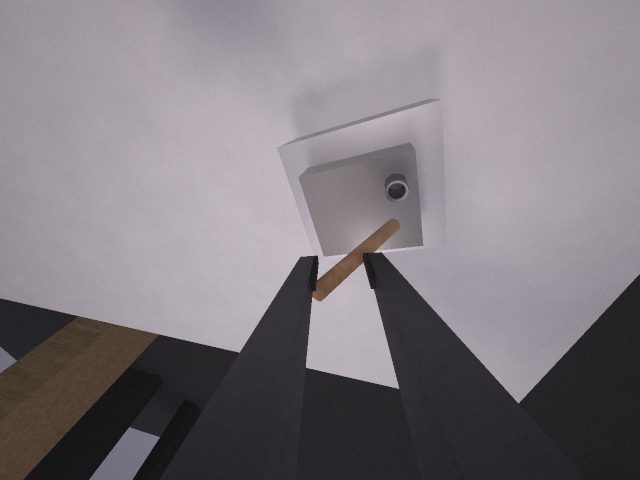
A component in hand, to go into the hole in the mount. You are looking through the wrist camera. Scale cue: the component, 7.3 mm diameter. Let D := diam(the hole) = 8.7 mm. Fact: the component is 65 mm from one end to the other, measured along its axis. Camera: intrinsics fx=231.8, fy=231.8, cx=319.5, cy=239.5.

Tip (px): [393, 224]
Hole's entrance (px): [396, 191]
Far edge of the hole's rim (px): [397, 199]
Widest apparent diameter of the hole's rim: 17 px
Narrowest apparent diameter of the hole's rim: 15 px
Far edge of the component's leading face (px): [394, 230]
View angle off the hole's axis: 20 degrees
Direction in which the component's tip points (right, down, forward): [0.66, -0.46, 0.59]
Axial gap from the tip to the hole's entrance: 7.8 mm
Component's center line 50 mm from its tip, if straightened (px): [400, 285]
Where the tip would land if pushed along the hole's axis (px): [393, 218]
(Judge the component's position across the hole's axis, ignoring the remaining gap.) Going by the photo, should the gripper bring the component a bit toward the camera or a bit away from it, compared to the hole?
A bit toward the camera, 15.9 mm.
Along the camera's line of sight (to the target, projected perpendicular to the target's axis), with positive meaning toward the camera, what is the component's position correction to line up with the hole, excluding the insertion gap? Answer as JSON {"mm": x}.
{"mm": 15.9}
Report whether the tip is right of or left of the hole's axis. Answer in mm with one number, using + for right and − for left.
-3.8
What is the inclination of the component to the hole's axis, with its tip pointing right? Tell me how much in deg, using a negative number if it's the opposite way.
+29
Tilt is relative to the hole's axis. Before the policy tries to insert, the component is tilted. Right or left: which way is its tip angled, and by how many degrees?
Right, 29 degrees
